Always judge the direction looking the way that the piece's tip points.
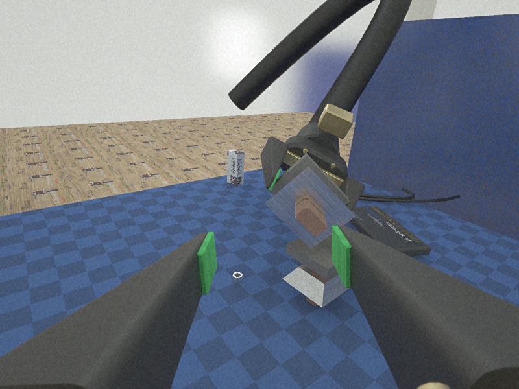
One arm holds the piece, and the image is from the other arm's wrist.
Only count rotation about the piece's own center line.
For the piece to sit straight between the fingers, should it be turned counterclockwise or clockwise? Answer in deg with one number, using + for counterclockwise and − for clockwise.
-20
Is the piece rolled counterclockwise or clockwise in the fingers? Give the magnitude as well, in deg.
counterclockwise, 20 degrees
